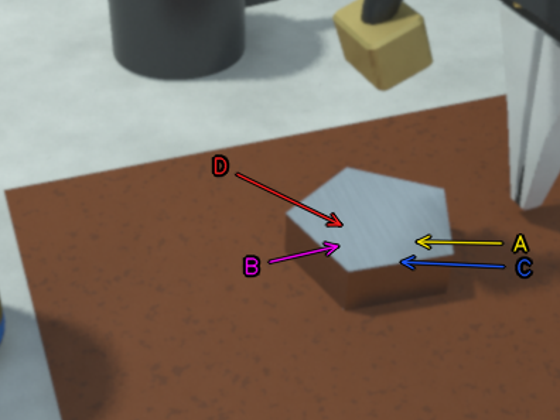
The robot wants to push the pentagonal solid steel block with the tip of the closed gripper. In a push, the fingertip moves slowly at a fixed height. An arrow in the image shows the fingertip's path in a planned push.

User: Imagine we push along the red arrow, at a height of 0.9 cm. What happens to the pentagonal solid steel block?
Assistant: It slides along with almost no turn.
